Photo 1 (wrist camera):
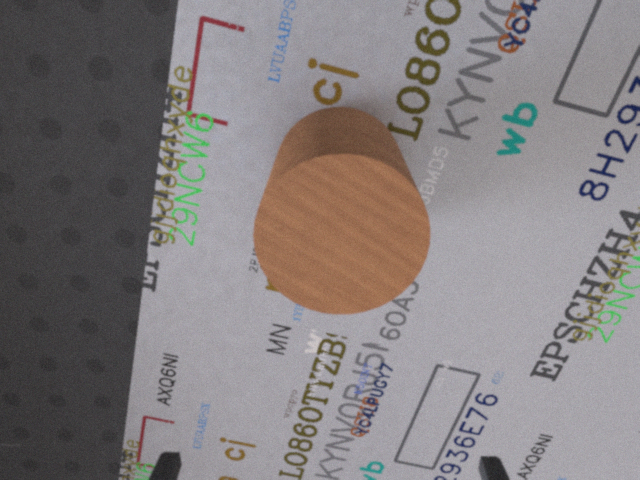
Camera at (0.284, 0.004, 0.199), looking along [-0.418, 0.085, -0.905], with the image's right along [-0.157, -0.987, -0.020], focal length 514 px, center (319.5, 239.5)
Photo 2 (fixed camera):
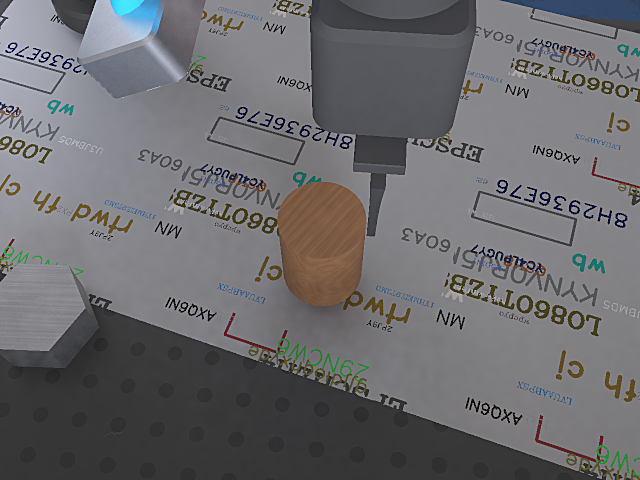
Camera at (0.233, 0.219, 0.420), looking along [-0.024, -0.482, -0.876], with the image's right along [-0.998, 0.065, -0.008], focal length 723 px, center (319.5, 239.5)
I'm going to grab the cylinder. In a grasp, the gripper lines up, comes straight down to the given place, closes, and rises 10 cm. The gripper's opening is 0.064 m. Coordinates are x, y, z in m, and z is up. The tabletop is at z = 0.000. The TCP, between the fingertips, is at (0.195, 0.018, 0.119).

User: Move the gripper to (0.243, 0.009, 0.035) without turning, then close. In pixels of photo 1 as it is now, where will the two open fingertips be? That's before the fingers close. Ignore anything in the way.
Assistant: (235, 138) and (434, 138)

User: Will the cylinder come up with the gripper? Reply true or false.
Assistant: false
